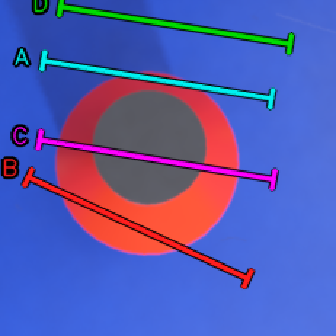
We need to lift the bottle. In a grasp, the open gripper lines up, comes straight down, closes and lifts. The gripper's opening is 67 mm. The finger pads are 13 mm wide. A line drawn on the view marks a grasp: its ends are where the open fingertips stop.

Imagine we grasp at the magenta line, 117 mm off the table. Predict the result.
It's held firmly, and lifts cleanly.
